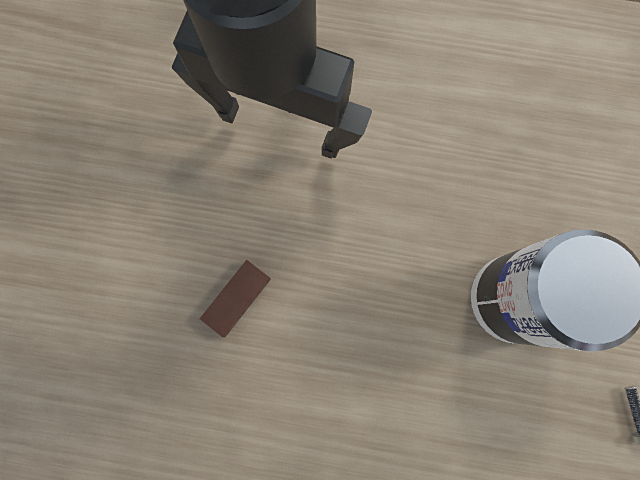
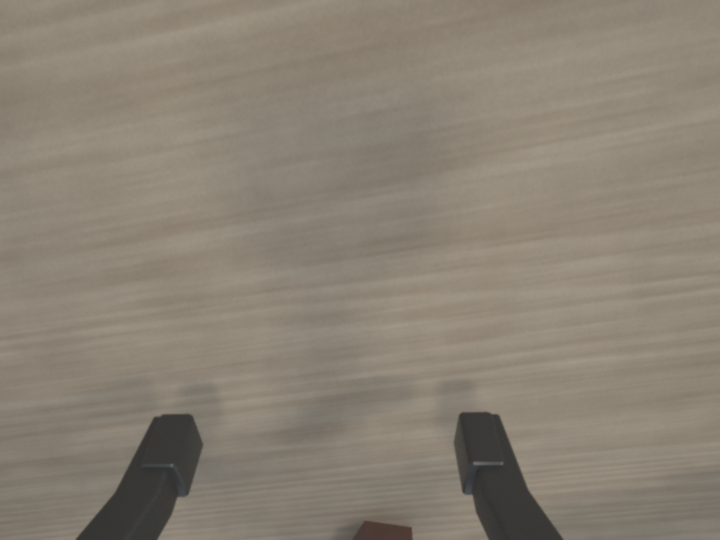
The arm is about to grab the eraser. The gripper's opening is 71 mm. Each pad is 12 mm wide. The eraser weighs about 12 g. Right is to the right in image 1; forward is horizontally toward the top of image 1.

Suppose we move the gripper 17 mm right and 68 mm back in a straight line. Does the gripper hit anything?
No
